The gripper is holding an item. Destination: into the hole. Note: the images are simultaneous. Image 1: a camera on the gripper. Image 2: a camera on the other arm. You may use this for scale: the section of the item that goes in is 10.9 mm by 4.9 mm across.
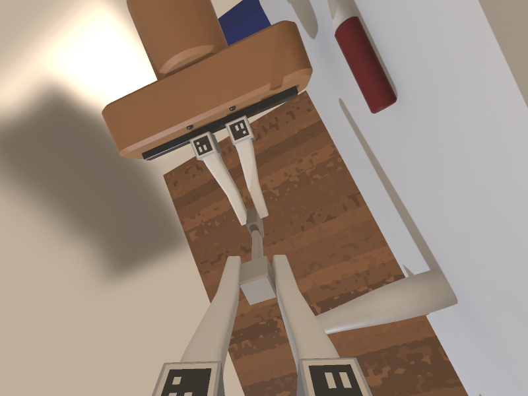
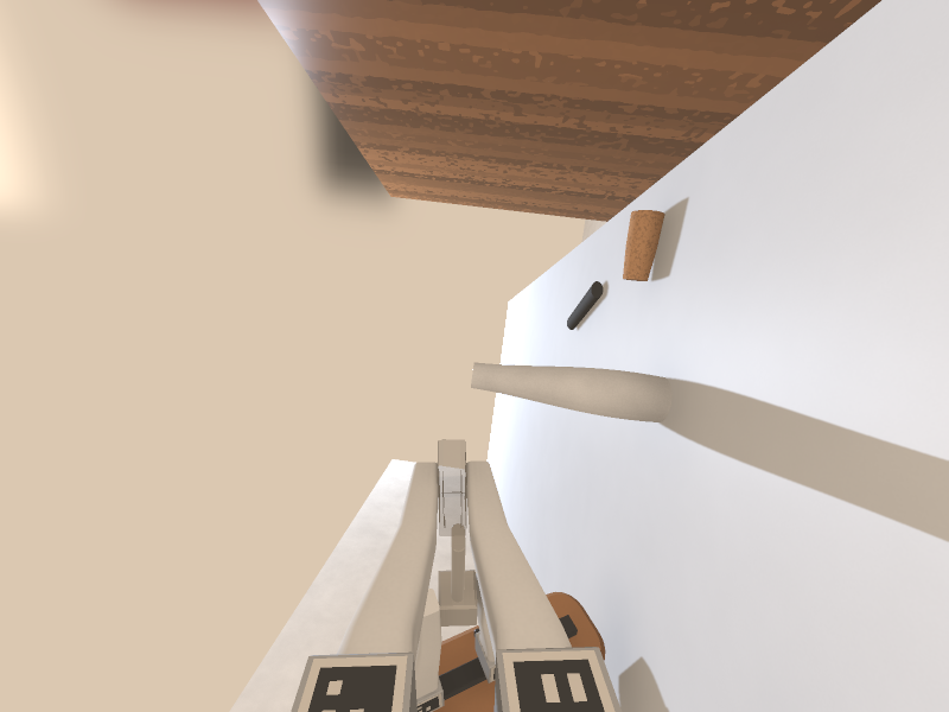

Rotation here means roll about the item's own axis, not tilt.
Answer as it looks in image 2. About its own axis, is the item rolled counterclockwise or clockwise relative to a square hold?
clockwise

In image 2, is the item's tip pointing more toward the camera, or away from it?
toward

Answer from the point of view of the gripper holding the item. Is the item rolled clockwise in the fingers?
no

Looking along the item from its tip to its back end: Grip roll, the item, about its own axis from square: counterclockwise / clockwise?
clockwise

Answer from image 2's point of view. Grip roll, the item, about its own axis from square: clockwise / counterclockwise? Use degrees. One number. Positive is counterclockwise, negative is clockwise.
-20.3
